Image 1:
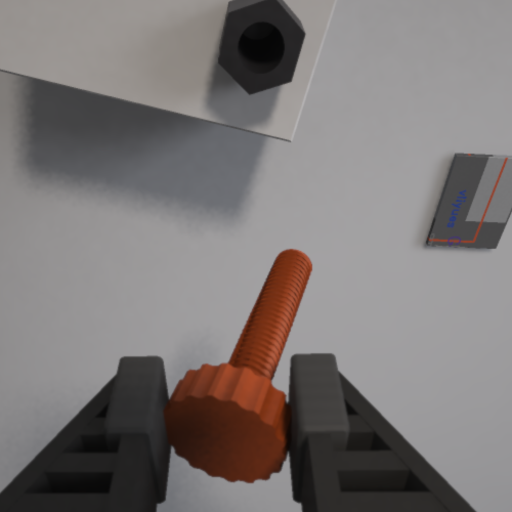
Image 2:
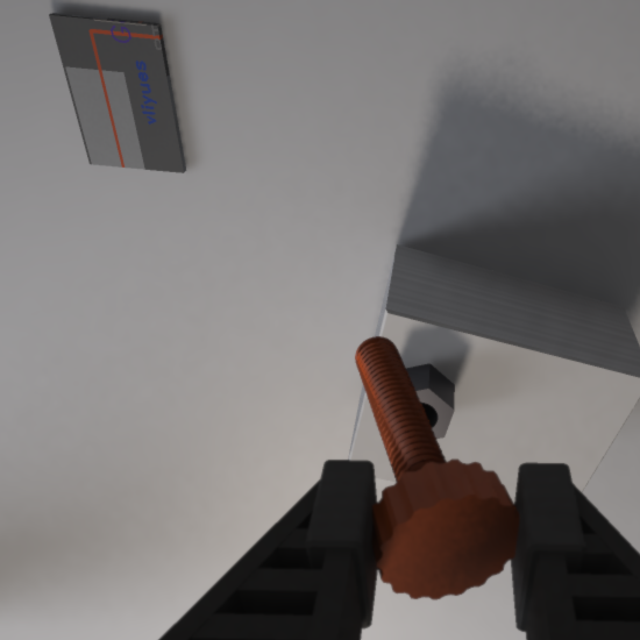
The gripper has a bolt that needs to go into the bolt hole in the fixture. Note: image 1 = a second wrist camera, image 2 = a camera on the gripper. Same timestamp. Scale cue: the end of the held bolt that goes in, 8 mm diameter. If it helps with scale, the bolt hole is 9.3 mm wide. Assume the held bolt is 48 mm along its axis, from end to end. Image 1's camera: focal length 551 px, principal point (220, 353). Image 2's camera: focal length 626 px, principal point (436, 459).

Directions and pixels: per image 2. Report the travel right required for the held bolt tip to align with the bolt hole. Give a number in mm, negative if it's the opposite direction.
10
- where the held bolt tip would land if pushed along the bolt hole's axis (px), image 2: (387, 288)
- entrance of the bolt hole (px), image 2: (419, 417)
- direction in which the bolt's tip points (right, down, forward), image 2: [-0.27, -0.64, 0.72]
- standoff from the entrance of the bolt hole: 26 mm
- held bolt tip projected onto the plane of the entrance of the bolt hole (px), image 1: (285, 206)
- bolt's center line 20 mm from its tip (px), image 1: (269, 324)
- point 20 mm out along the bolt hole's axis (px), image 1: (264, 78)
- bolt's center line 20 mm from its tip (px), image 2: (401, 420)

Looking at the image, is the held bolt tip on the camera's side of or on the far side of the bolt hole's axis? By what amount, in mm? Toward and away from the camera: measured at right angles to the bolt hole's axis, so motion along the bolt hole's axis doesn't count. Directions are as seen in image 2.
33 mm to the camera's side

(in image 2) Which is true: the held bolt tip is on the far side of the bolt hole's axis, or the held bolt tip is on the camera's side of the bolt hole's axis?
camera's side
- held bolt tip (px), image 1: (293, 264)
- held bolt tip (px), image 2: (376, 354)
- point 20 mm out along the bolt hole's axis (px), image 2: (415, 472)

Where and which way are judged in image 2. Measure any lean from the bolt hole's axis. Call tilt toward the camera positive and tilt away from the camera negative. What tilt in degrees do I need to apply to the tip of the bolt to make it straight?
+2.7°

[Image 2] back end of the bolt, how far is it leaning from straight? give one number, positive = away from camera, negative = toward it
-2.7°
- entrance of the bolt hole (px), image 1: (261, 48)
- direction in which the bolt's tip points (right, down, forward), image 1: [0.31, -0.65, 0.69]
